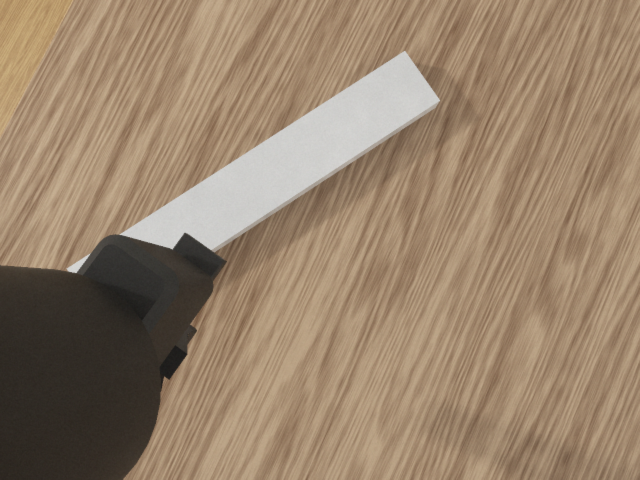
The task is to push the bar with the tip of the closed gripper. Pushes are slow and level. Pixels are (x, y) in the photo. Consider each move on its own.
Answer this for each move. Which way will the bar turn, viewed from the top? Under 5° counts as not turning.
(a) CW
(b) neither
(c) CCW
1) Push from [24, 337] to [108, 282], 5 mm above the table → b
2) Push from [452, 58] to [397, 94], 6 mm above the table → b
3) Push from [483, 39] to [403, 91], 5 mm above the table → b
